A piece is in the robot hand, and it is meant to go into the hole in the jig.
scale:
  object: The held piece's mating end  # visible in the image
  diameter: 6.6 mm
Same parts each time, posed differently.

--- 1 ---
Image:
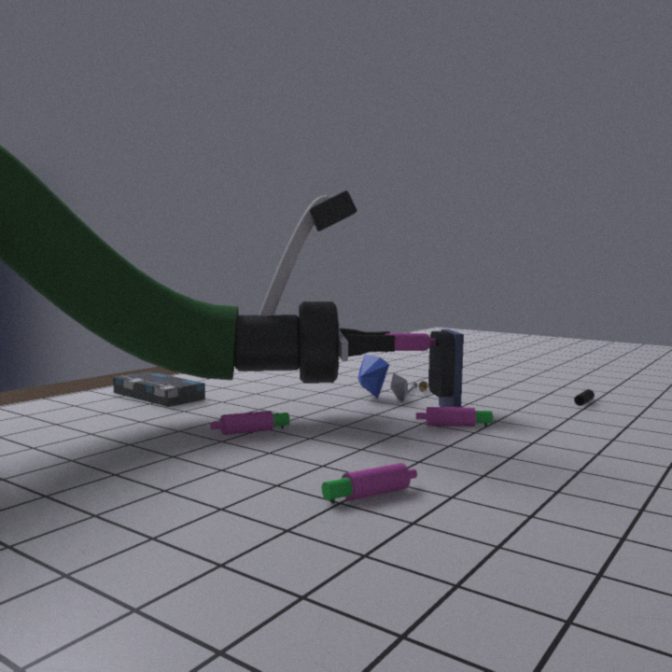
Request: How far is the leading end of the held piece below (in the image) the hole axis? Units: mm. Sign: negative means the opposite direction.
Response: -1
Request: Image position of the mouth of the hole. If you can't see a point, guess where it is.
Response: (437, 343)
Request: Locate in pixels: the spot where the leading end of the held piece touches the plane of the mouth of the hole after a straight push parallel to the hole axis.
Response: (435, 342)
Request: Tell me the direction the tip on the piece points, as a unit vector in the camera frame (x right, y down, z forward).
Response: [0.91, 0.01, 0.42]

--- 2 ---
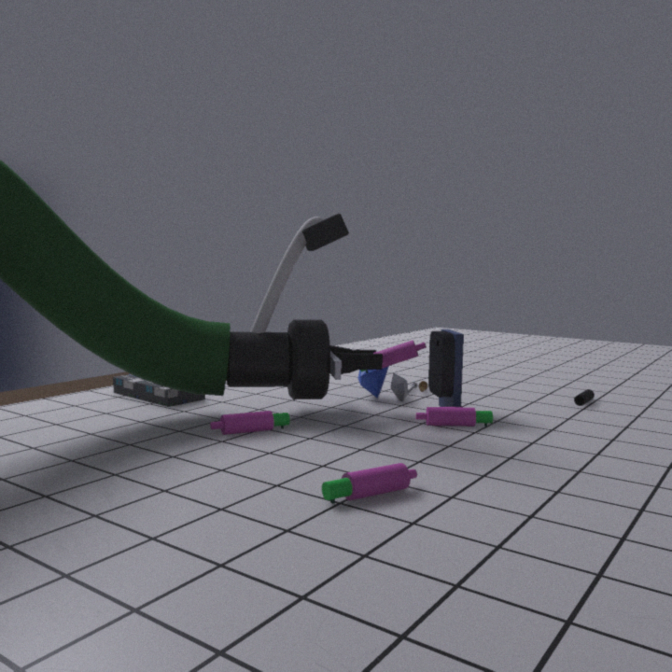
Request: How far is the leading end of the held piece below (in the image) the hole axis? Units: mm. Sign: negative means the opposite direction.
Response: 1
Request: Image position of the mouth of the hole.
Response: (437, 343)
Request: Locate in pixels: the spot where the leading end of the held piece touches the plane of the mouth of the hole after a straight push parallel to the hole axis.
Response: (437, 344)
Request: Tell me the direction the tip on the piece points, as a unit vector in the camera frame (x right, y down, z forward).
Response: [0.93, -0.32, -0.19]

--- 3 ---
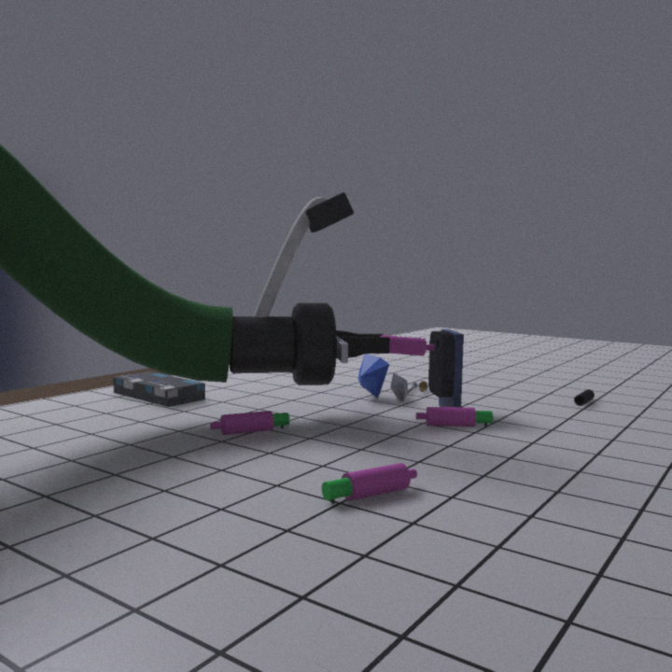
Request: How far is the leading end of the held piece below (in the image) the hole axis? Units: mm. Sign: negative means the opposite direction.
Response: 5
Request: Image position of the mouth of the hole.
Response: (437, 343)
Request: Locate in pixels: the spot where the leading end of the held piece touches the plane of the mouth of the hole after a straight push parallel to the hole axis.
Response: (438, 347)
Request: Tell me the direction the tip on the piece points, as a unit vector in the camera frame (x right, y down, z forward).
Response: [0.98, 0.08, 0.17]

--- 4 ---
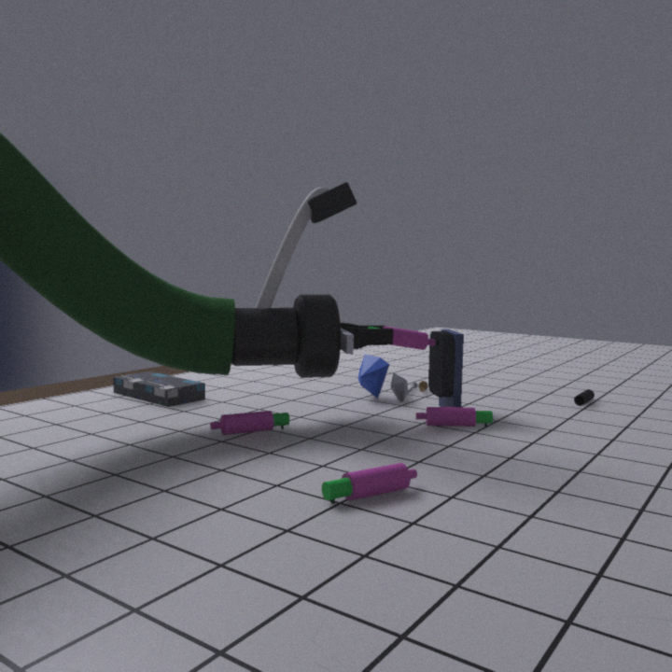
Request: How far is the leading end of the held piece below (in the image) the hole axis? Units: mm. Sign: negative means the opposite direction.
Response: -1
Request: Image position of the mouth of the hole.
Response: (437, 343)
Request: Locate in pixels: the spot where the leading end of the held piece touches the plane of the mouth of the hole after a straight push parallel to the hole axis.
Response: (438, 342)
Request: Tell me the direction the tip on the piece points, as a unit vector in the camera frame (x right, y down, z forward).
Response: [0.94, 0.14, 0.29]

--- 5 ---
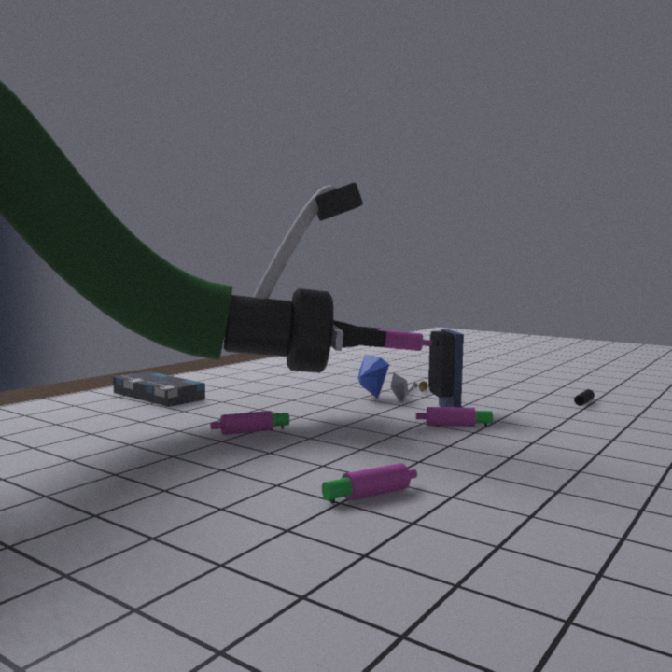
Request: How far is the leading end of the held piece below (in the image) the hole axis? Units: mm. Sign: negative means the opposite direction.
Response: 0
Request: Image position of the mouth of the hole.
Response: (437, 343)
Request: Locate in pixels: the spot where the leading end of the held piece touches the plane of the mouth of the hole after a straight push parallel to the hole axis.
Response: (439, 343)
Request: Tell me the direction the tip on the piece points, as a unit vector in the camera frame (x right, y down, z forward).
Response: [0.98, 0.09, 0.15]

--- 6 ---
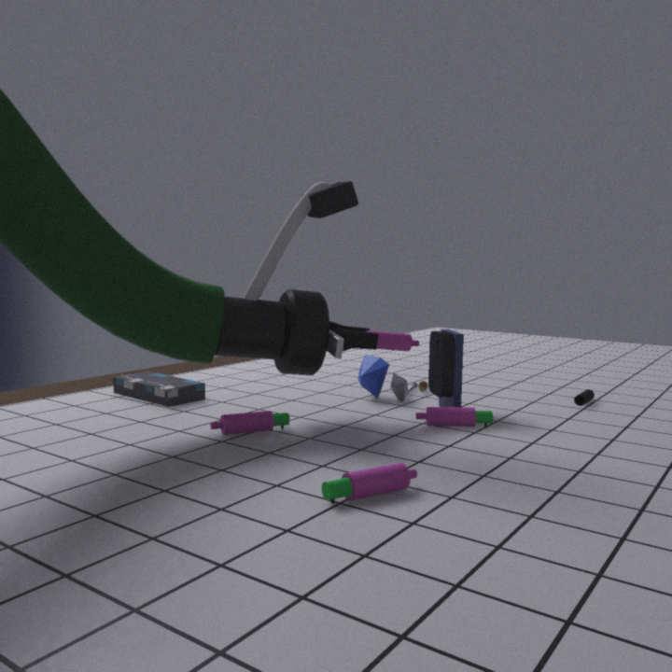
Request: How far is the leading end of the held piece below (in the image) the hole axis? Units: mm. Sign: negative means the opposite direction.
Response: 0
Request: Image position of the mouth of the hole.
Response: (437, 343)
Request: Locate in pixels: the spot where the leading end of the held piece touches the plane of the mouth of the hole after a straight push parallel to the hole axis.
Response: (437, 343)
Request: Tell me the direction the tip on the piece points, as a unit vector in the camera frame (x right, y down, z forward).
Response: [0.95, 0.08, 0.30]

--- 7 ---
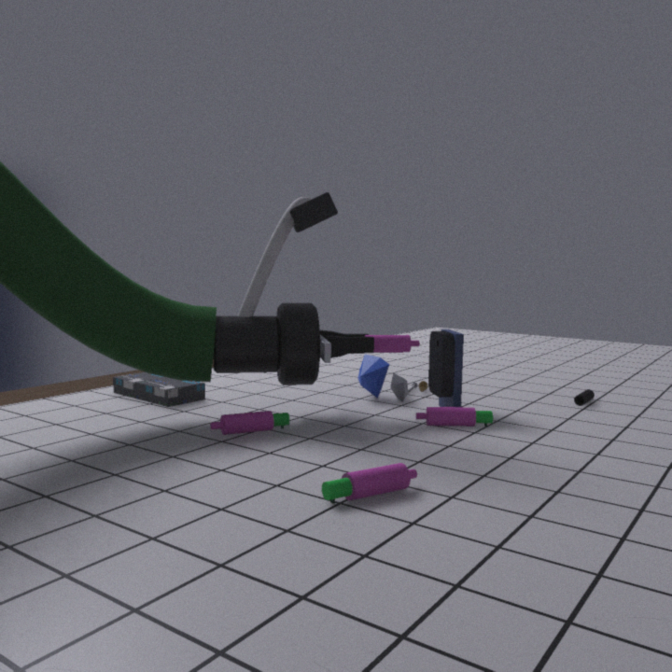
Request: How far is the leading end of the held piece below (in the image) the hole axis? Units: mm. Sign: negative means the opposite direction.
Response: 0
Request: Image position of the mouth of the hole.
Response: (437, 343)
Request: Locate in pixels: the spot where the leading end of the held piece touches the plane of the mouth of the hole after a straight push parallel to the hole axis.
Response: (437, 343)
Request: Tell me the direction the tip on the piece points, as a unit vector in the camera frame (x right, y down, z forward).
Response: [0.99, -0.01, 0.16]

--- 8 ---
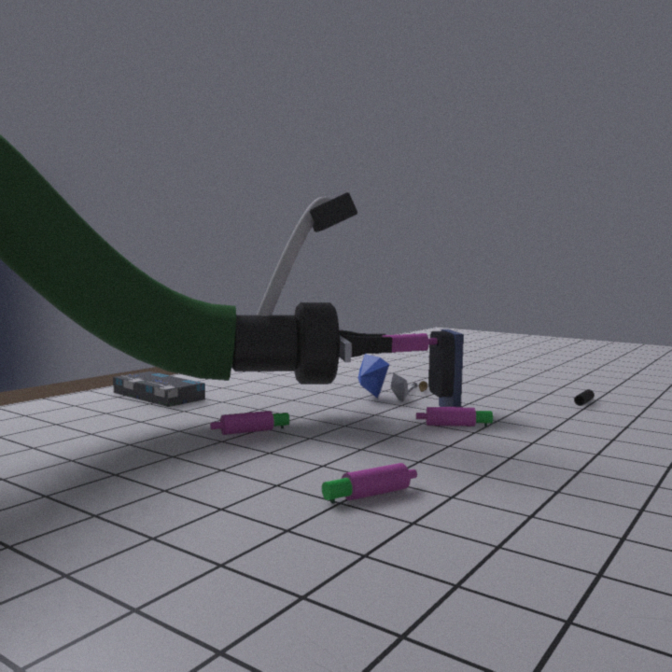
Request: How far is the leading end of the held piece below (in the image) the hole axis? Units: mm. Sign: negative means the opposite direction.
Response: -2
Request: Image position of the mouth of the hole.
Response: (437, 343)
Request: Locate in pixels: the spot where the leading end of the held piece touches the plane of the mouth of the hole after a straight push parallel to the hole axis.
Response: (438, 341)
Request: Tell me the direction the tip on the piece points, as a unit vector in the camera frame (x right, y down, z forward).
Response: [0.99, -0.05, 0.13]
